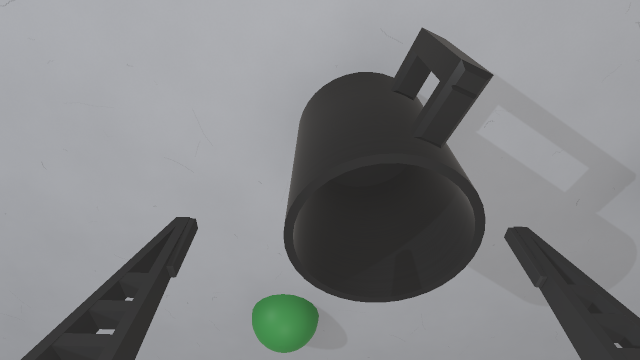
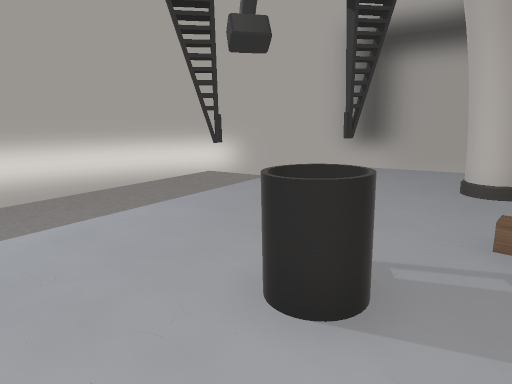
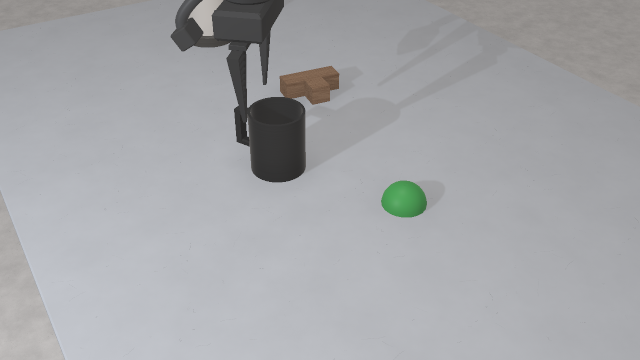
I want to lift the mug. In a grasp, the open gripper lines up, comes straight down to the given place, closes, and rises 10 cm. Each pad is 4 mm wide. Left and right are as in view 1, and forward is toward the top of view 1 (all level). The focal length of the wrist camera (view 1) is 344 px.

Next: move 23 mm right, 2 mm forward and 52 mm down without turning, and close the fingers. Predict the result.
It's held firmly, and lifts cleanly.

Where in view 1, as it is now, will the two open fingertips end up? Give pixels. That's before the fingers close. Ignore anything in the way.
[291, 134] and [507, 140]

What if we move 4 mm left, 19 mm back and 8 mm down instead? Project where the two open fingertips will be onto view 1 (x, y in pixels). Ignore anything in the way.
[203, 250] and [466, 257]

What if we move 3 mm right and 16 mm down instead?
[221, 190] and [493, 198]
